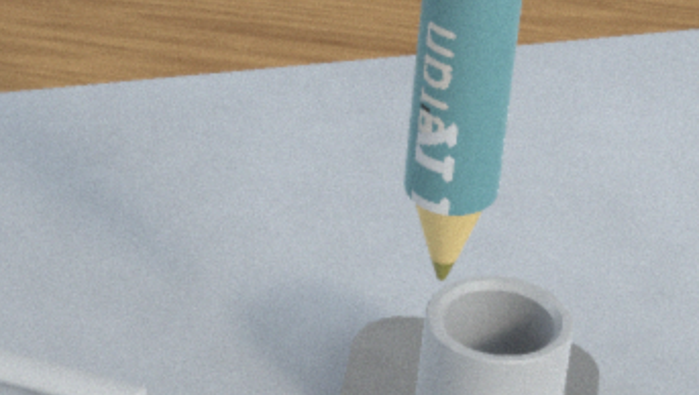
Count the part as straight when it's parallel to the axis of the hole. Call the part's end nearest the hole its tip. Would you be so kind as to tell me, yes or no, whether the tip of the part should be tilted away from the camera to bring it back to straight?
No
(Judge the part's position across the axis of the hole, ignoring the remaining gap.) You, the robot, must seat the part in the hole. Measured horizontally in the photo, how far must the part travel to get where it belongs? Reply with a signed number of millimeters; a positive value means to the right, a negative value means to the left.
+11.3 mm
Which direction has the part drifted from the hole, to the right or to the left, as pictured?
It has drifted to the left.
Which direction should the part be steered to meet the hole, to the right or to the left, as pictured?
It should be steered to the right.
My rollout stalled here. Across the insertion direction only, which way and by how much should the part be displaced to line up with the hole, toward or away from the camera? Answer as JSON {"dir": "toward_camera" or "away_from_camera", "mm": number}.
{"dir": "away_from_camera", "mm": 4.2}
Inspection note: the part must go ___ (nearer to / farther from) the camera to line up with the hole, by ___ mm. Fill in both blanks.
Farther from, 4.2 mm
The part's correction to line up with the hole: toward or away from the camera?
Away
